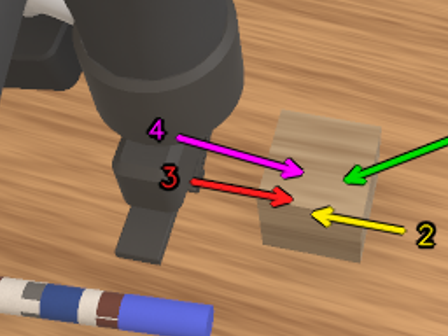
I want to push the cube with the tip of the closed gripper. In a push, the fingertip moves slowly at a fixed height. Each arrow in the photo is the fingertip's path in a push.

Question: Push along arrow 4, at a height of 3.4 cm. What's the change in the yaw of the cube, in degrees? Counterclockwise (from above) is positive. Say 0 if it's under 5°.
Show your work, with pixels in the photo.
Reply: The push goes from (179, 137) to (299, 172).
In the photo, it goes mostly right.
The center of mass is at (321, 186). Projected to the push's height, it's at (320, 176).
The push's line passes through the center of mass.
Pushing right, through the center of mass, slides it with almost no turn.
Answer: 0
